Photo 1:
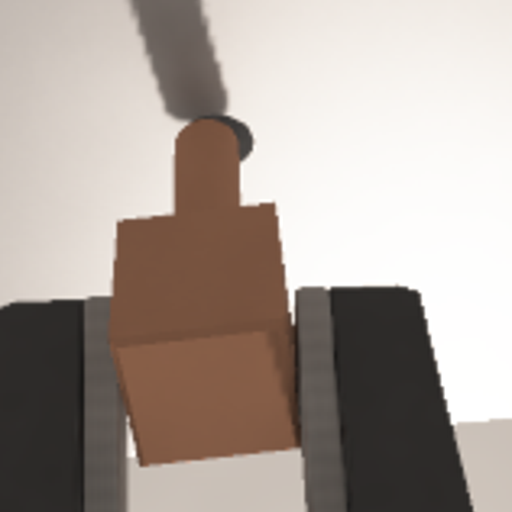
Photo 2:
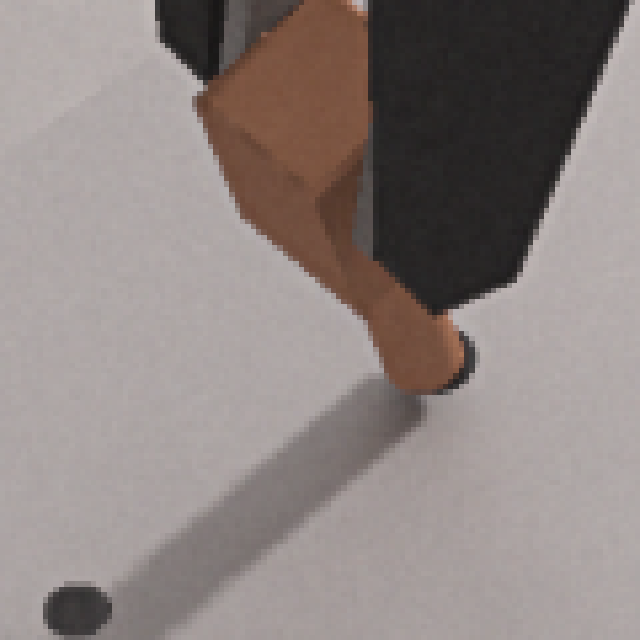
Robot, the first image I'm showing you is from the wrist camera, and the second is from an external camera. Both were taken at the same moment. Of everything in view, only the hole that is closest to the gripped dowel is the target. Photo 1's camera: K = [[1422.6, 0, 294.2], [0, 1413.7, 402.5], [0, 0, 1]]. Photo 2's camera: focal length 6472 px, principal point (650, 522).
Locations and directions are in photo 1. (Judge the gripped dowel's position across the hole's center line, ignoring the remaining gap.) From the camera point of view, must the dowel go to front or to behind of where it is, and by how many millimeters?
To behind, 1 mm
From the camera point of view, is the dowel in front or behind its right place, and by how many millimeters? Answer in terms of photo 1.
In front, 1 mm
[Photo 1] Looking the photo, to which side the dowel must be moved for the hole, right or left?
Right
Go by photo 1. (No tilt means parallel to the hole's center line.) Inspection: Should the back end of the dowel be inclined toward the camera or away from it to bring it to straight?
The back end should be inclined 13° away from the camera.
